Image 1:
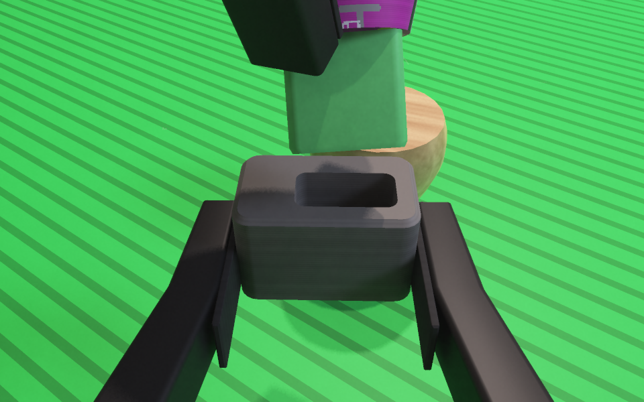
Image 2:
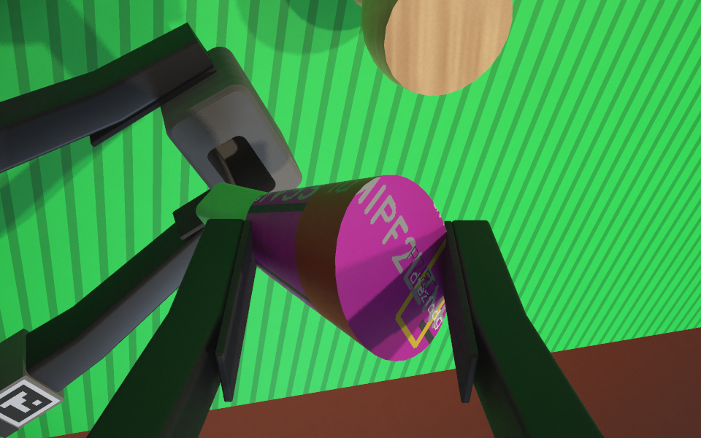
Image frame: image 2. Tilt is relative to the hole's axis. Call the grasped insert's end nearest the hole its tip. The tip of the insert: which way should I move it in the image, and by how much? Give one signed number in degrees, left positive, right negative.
-32°
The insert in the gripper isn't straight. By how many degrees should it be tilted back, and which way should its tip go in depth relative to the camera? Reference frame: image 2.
15°, tip toward the camera
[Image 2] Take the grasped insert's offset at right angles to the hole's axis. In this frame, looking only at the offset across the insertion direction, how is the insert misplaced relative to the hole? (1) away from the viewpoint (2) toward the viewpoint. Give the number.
1
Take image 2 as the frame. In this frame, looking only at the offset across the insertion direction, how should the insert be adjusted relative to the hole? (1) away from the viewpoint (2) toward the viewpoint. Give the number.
2
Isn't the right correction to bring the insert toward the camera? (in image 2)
Yes
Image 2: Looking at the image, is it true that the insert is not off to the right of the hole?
Yes
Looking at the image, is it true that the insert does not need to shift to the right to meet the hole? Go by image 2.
No
